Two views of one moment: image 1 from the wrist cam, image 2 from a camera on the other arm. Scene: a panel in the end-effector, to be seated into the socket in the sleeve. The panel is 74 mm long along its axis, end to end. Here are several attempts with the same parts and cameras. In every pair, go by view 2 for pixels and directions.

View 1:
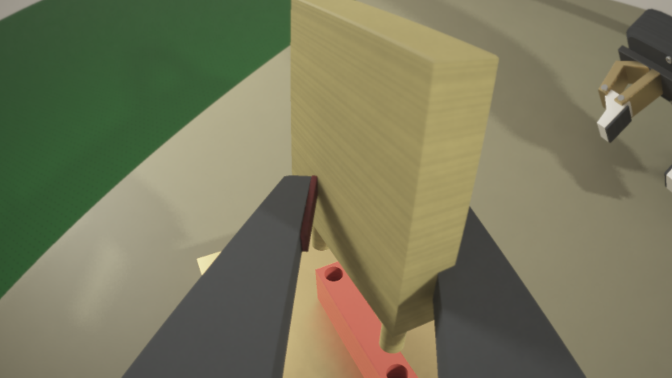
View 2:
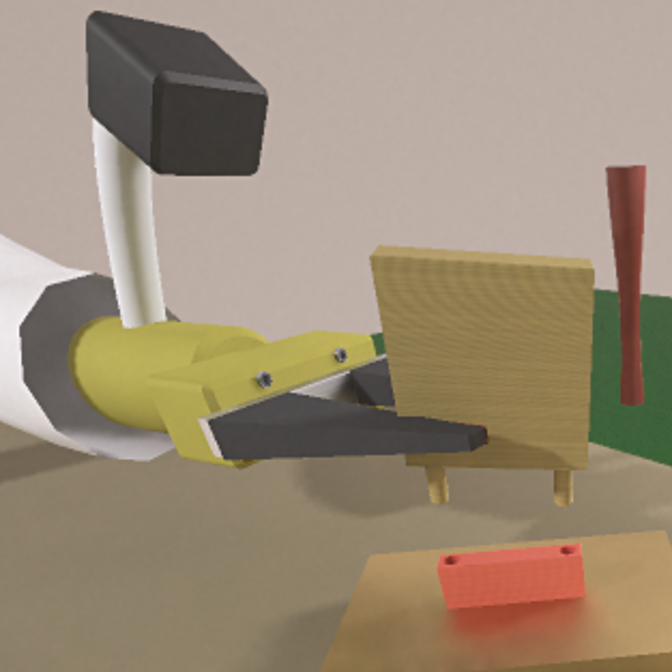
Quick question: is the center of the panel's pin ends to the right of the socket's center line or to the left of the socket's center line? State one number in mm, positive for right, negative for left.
0
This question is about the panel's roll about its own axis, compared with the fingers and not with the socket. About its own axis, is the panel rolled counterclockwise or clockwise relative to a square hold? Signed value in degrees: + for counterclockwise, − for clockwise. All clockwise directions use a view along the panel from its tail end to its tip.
30
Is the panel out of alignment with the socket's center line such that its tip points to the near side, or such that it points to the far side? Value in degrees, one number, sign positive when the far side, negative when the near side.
6
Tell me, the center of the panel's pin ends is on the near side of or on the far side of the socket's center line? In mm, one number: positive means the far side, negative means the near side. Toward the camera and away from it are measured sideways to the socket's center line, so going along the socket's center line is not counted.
4
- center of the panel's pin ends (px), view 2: (502, 502)
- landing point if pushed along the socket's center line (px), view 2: (510, 550)

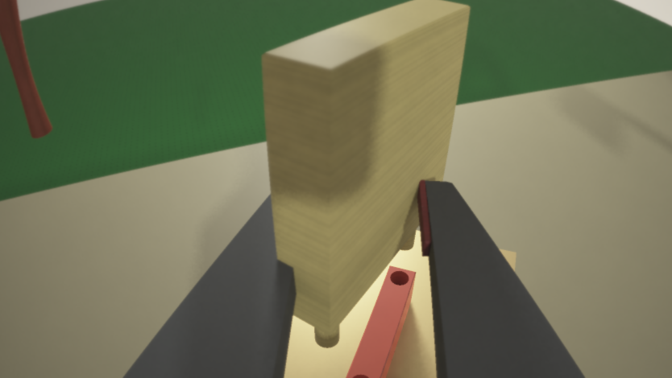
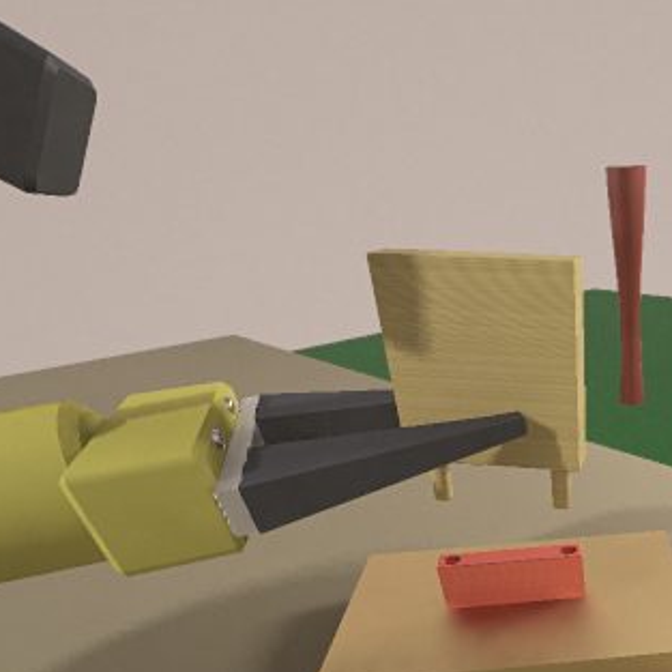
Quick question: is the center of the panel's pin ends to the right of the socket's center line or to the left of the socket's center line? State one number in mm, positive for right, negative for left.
0
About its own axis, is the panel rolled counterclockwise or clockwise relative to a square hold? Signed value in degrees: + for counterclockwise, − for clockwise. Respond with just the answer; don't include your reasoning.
-29
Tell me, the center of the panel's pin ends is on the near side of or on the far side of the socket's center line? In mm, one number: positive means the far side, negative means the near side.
5
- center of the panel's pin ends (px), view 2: (502, 502)
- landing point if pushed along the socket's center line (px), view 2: (510, 548)

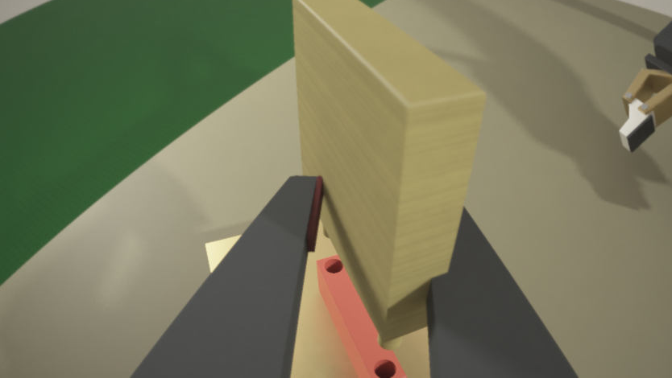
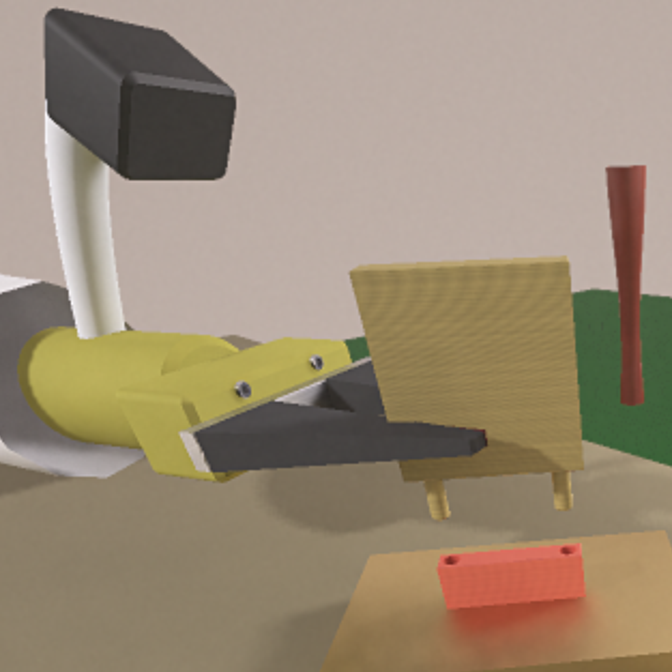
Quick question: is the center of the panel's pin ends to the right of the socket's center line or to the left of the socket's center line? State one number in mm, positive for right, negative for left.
0
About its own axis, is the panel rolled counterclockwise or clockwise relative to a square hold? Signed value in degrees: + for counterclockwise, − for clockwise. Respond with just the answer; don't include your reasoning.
25
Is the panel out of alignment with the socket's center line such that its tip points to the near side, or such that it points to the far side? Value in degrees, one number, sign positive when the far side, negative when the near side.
0
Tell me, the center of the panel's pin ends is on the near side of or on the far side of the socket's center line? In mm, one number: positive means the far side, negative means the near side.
0
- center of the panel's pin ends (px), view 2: (502, 512)
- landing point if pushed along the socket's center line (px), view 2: (510, 555)

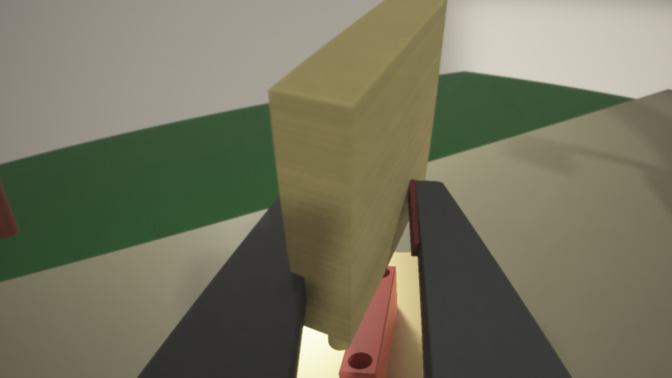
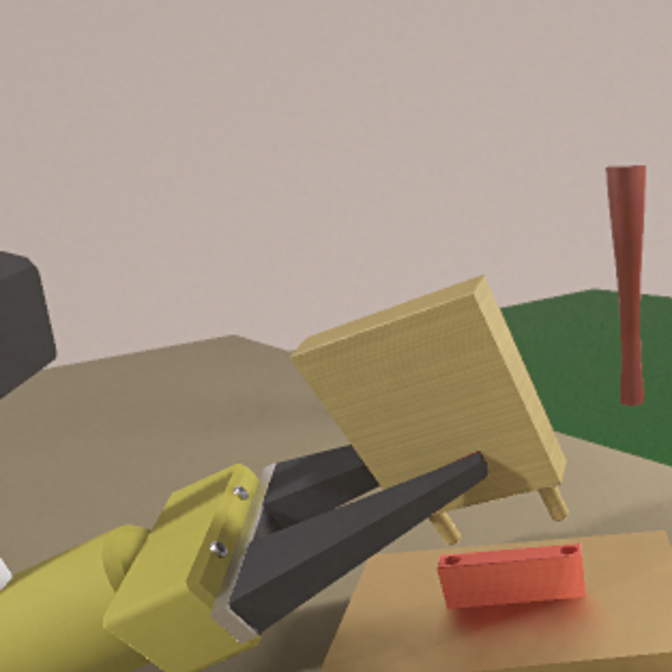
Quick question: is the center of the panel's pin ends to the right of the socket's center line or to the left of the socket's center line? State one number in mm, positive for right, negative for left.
0
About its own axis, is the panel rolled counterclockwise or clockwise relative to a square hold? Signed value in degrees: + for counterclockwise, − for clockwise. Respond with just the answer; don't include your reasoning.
-20
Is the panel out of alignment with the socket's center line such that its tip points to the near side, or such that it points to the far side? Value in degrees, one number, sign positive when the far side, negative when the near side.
6
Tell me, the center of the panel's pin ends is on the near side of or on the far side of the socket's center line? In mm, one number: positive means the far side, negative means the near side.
0
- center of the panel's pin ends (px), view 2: (505, 528)
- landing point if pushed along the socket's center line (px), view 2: (510, 555)

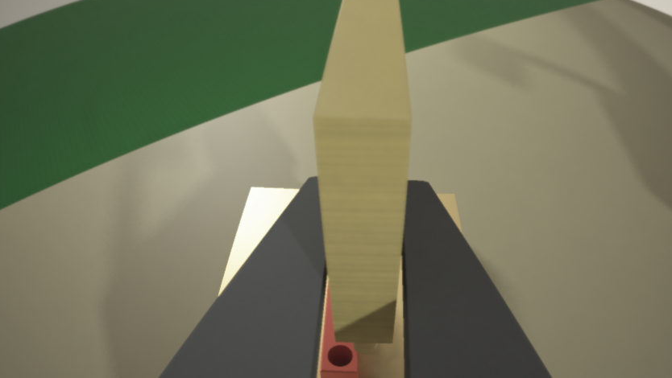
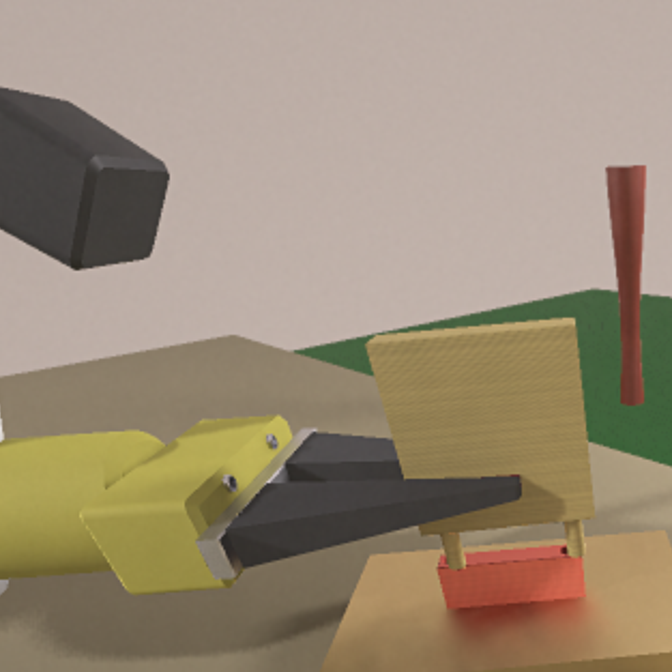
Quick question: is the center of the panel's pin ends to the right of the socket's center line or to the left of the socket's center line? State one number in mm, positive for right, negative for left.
2
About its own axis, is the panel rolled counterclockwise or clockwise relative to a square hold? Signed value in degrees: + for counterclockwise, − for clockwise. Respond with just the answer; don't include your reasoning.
0
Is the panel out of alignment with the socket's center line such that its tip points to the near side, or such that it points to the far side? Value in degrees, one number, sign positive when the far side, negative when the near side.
-2
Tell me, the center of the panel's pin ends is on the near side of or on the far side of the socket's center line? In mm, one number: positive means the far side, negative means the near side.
-7
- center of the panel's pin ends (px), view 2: (517, 560)
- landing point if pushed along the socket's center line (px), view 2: (518, 563)
